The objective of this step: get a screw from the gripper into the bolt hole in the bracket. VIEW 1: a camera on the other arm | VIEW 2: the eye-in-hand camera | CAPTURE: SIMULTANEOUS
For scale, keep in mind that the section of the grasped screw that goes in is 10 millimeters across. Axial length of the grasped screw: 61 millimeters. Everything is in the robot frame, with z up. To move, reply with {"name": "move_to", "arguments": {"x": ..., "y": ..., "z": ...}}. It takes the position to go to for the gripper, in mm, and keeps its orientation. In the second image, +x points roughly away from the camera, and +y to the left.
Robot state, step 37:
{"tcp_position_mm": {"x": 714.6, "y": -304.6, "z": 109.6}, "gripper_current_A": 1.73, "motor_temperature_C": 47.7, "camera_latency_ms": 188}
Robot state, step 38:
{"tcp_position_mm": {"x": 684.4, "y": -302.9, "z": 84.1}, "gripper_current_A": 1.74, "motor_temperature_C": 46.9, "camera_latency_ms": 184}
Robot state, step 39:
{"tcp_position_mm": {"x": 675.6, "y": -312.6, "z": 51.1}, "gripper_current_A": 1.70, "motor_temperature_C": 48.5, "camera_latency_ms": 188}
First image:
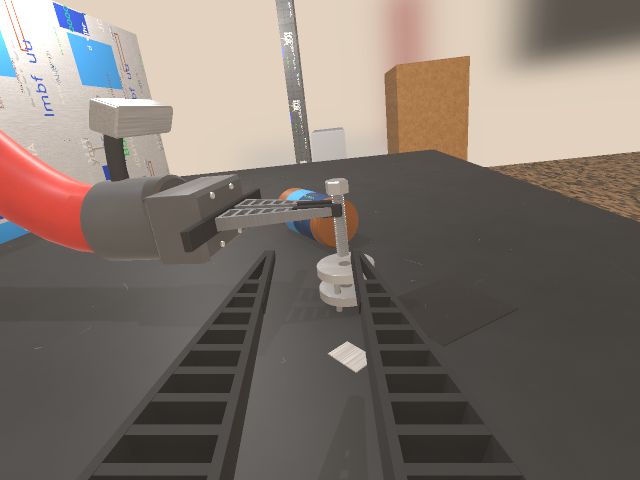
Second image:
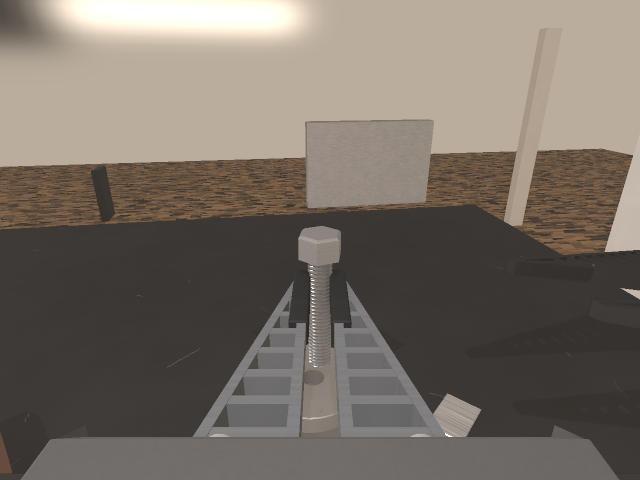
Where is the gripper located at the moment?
{"x": 675.6, "y": -312.6, "z": 51.1}
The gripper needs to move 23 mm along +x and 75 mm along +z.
{"name": "move_to", "arguments": {"x": 698.6, "y": -312.6, "z": 126.1}}
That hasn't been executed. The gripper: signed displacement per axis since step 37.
{"x": -39.0, "y": -8.0, "z": -58.5}
